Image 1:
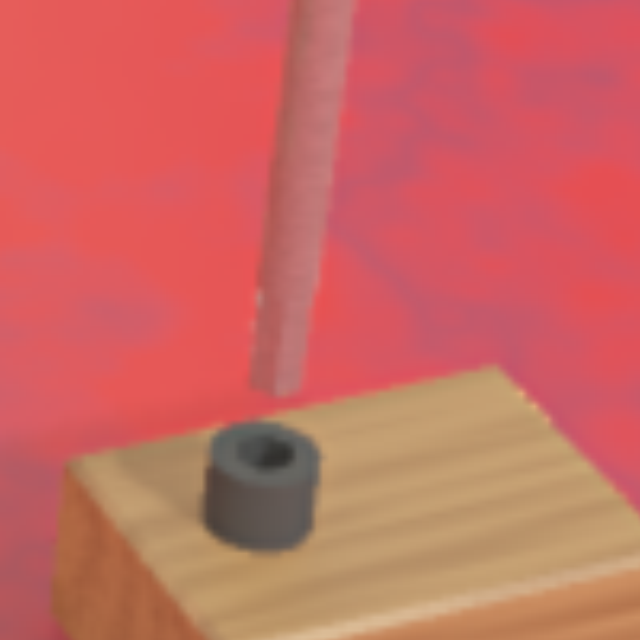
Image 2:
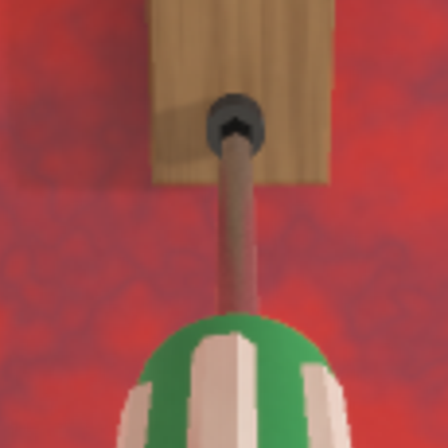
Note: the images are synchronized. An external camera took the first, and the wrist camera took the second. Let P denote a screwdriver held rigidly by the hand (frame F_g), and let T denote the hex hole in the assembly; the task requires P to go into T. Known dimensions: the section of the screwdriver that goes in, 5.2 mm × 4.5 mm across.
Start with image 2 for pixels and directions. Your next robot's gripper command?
It's lined up and straight, so push it straight in.
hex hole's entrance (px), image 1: [265, 452]
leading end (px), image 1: [274, 382]
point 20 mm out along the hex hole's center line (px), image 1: [290, 258]
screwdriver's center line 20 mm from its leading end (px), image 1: [299, 184]
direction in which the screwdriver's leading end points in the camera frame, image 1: [0.01, 0.84, 0.54]
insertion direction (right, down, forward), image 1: [0.00, 0.84, 0.54]
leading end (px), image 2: [235, 148]
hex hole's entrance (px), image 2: [235, 134]
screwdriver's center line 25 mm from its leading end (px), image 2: [236, 202]
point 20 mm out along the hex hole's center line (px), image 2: [236, 173]
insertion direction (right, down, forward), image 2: [0.00, -0.44, 0.90]
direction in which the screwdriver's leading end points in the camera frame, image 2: [0.00, -0.45, 0.90]
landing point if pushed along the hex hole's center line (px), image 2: [235, 134]
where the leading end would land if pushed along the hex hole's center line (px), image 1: [265, 453]
